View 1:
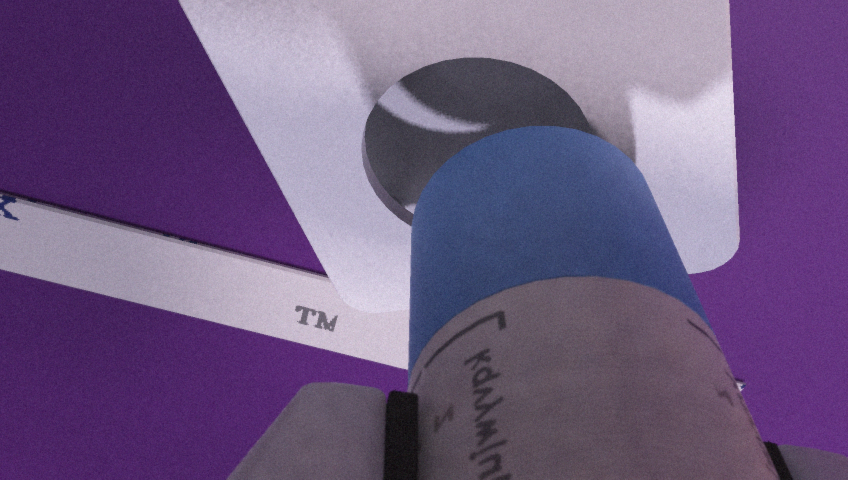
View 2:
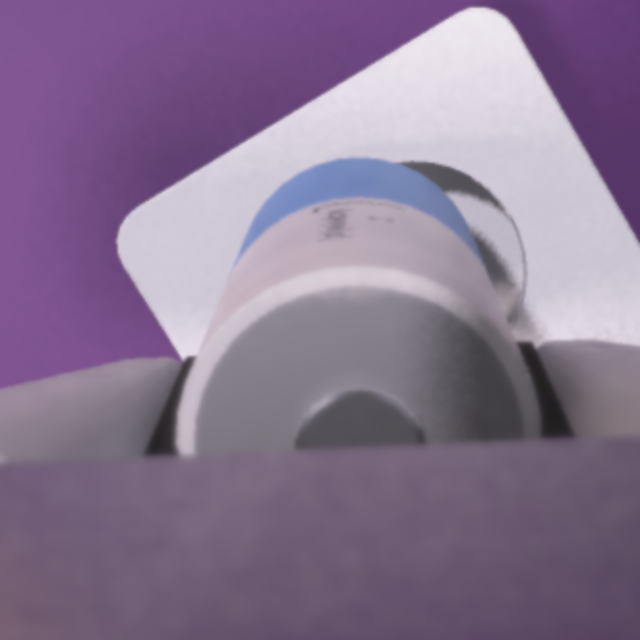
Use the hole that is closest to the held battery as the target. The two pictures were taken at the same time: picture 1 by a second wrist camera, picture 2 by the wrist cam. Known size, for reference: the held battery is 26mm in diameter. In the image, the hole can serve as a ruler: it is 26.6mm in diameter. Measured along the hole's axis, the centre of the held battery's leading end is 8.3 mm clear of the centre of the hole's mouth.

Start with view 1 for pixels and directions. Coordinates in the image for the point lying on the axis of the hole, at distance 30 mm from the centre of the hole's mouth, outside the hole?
(455, 373)

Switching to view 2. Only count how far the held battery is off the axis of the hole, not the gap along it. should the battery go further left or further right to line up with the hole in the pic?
further right

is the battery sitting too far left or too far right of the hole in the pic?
too far left

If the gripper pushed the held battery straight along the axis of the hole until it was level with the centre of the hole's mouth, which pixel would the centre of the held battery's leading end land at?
(353, 267)

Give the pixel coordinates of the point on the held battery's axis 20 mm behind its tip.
(359, 326)

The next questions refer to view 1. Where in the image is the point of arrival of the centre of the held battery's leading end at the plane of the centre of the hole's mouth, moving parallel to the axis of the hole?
(532, 183)

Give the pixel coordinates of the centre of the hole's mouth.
(476, 161)

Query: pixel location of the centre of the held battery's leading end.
(531, 231)

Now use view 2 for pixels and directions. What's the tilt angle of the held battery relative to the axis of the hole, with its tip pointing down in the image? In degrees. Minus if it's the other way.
-8.5

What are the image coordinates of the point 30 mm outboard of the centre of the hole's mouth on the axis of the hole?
(452, 307)

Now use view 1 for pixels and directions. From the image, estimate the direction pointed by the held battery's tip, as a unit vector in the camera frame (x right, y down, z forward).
[0.00, -0.59, 0.81]

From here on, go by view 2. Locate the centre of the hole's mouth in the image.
(414, 275)

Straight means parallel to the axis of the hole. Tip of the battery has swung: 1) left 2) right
2

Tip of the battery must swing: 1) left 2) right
1

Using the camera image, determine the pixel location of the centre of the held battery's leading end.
(359, 274)

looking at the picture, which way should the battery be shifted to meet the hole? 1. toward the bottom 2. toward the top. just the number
1

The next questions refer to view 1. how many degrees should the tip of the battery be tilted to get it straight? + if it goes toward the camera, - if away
+7.0°

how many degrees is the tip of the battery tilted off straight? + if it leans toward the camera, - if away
-7.0°
